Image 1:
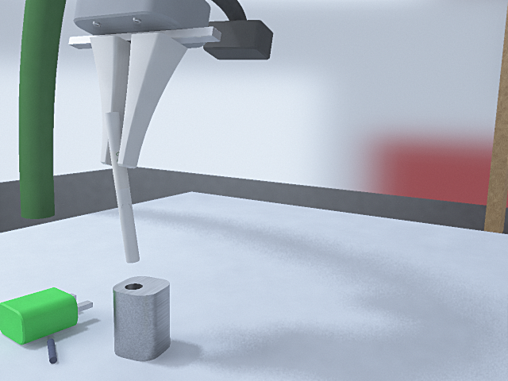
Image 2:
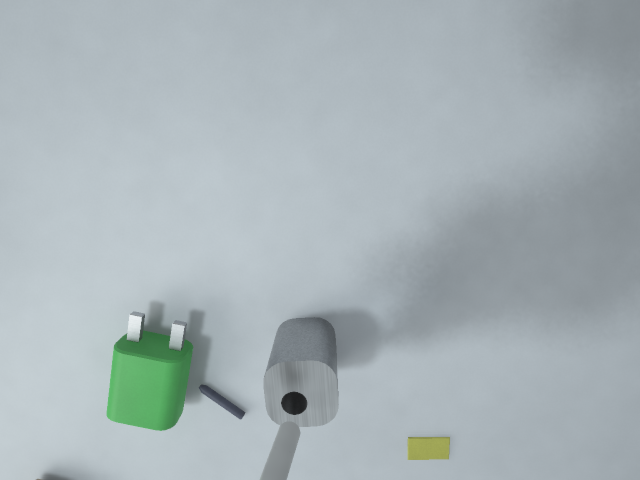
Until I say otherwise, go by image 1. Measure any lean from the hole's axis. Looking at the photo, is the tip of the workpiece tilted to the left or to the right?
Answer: To the right.
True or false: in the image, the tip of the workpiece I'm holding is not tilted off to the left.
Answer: True
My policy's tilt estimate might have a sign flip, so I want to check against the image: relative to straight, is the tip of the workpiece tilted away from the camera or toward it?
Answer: The tip is tilted toward the camera.
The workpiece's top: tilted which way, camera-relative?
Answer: Away from the camera.
